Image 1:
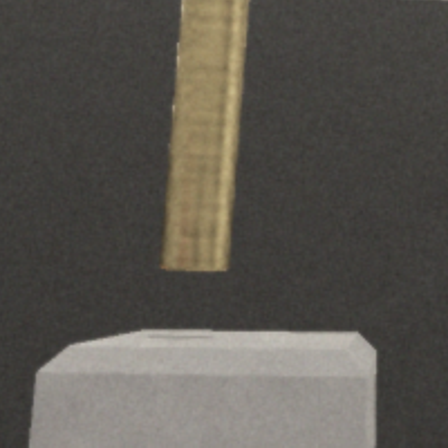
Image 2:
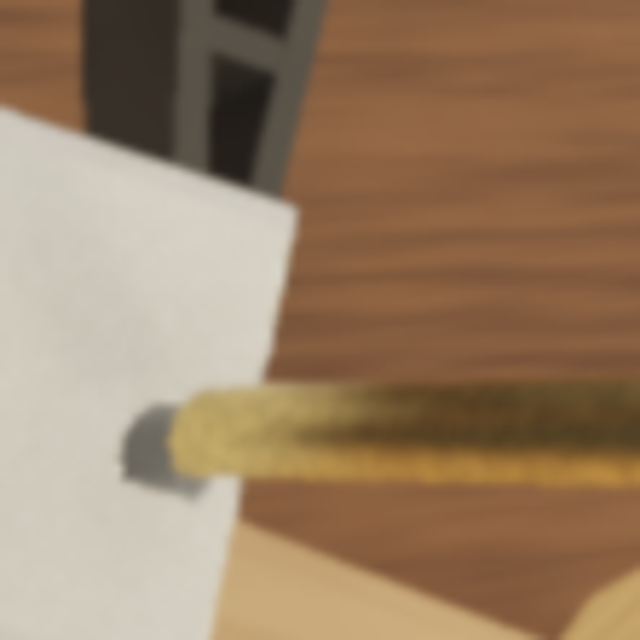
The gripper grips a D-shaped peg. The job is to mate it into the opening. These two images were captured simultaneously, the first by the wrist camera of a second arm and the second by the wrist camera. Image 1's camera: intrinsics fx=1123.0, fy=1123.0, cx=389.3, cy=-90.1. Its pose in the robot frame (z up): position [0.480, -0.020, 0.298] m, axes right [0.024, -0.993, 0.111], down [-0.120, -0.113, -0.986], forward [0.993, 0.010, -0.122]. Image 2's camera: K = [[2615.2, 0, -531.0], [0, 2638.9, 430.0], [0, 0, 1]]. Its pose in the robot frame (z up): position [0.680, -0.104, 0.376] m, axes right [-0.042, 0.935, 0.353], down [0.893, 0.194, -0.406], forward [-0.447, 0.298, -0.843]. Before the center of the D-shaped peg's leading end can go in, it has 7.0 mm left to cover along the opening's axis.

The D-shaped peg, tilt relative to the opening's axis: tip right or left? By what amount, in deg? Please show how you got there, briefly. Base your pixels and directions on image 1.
Tip at (194,269)
20 mm back along its center line: (208,88)
If it were straight, that would be at (205,88)
The difference has a component of 3.1 px right
At about 8.74 px/mm, that's 3.1 / 8.74 = 0.4 mm
Its rear end leans asin(0.4 / 20) = 1° that way, so its tip points left
=> 1° left
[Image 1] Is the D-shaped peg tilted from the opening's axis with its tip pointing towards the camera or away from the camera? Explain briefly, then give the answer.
If it were straight, the D-shaped peg would be seen about 90° from end-on
It's seen about 89° from end-on
Its rear end leans 90 - 89 = 1° towards the camera, so its tip points away from the camera
=> away
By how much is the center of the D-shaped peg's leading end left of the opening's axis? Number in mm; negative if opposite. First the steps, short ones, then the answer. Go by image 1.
Tip at (194,269), opening at (174,336)
Gap along the axis ≈ 7.0 mm
Pushed straight in, it lands at (189,337)
Its miss has a component of 15.8 px right
Scale that way ≈ 9.31 px/mm
Offset = 15.8 / 9.31 = 1.7 mm
=> -1.7
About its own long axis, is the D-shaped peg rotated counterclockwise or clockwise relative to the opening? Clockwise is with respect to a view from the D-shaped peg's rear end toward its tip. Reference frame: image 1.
counterclockwise
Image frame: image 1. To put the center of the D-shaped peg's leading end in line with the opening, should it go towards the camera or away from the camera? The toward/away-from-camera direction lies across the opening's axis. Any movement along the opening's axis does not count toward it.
away
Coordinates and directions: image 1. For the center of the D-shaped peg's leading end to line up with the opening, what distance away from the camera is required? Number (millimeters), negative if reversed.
1.3
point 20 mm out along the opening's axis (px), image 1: (186,150)
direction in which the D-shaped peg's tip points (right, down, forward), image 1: [-0.04, 0.96, -0.28]
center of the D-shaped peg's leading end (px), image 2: (214,442)
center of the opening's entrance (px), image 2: (168,457)
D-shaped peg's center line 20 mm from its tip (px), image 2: (420,444)
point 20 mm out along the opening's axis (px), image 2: (364,470)
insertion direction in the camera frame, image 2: [-0.39, -0.03, 0.92]
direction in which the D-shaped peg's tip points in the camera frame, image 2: [-0.38, 0.00, 0.93]
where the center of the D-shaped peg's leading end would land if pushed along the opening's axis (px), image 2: (150,439)
